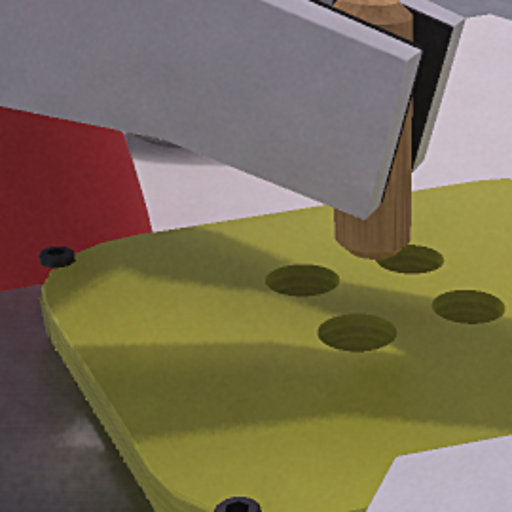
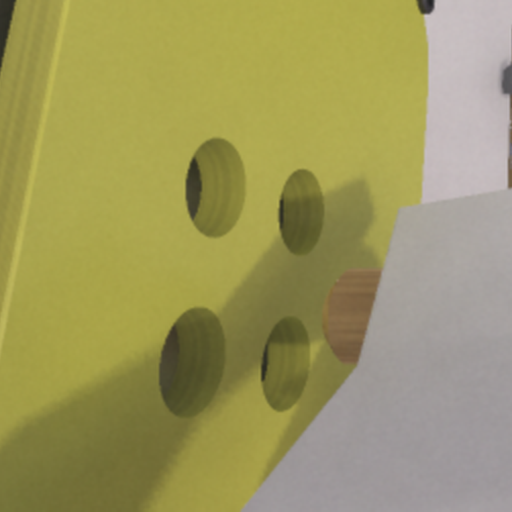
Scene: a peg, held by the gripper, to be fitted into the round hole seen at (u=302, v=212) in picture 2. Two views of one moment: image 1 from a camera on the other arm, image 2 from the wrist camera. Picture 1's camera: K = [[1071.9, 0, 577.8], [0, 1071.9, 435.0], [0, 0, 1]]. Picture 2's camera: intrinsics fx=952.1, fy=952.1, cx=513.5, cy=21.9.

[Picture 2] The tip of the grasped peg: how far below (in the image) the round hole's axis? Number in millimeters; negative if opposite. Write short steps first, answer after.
Tip at [337, 315], round hole at [302, 212]
Gap along the axis ≈ 10.2 mm
Pushed straight in, it lands at [267, 314]
Its miss has a component of 102.0 px down in the image
Scale that way ≈ 7.71 px/mm
Offset = 102.0 / 7.71 = 13.2 mm
Answer: 13.2
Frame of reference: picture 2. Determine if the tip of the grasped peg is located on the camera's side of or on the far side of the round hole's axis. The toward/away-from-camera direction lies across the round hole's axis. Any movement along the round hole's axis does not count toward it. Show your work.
Picture 2: tip at [337, 315], round hole at [302, 212]
Picture 1: tip at [373, 249], round hole at [468, 306]
Let g be the gap along the axis, d the offset away from picture 2's camera, and s the offset downward in picture 2
s ≈ 13.2 mm
In picture 2 it looks 4.5 mm out along the axis: 0.86 g + 0.52 d - 0.03 s = 4.5
In picture 1 it looks 8.0 mm out along the axis: 0.89 g - 0.36 d - 0.28 s = 8.0
Solving: g = 10.2 mm, d = -7.4 mm
Answer: Camera's side
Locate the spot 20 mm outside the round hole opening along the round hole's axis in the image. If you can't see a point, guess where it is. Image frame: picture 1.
[473, 188]
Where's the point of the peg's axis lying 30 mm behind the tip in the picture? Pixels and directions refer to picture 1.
[370, 48]
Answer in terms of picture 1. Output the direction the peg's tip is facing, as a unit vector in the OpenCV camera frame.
[-0.09, 0.83, 0.55]
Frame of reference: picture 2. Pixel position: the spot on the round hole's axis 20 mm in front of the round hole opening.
[434, 208]
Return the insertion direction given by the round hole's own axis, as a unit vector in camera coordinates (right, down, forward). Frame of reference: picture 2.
[-0.95, 0.08, 0.31]
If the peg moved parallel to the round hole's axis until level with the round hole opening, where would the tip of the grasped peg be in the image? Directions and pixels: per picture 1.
[373, 308]
